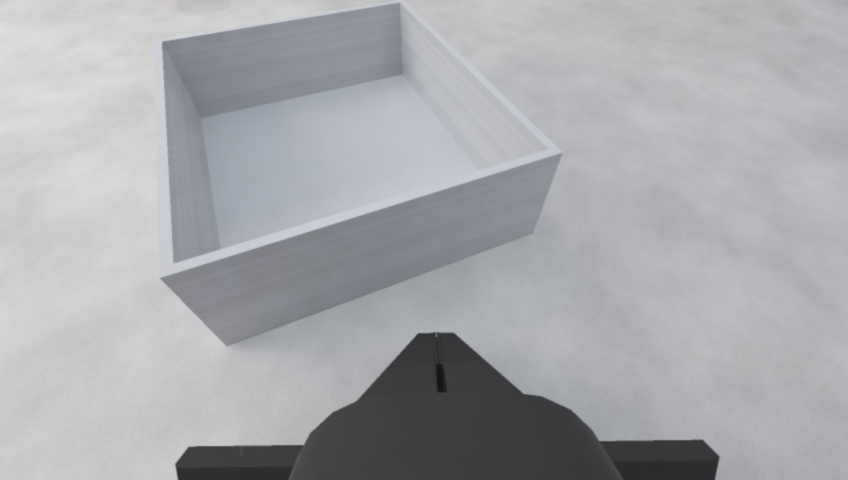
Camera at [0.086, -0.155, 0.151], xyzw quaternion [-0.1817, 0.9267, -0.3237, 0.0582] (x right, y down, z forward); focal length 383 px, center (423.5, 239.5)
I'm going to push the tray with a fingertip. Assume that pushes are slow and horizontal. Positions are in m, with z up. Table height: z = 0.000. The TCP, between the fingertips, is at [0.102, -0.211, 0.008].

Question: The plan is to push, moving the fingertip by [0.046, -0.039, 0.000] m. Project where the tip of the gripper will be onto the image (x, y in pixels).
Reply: [374, 242]

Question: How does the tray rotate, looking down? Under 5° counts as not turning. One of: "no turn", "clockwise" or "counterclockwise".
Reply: no turn
